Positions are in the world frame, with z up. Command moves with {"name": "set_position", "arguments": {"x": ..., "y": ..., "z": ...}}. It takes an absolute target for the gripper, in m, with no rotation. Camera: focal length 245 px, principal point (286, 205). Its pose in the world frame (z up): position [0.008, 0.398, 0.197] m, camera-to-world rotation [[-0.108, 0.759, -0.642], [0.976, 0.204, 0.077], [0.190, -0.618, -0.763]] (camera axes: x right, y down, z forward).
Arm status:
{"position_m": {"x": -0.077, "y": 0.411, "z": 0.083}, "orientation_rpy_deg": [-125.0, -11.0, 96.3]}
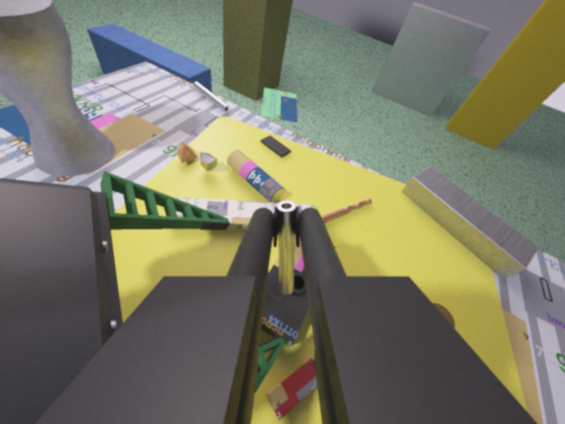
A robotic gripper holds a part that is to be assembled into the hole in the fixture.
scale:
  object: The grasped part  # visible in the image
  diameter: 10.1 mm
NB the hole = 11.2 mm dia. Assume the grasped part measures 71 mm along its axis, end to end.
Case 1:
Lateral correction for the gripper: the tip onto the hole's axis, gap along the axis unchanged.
{"name": "set_position", "arguments": {"x": -0.088, "y": 0.421, "z": 0.083}}

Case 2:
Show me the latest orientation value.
[-125.0, -11.0, 96.3]

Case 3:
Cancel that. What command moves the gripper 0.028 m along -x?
{"name": "set_position", "arguments": {"x": -0.105, "y": 0.411, "z": 0.083}}
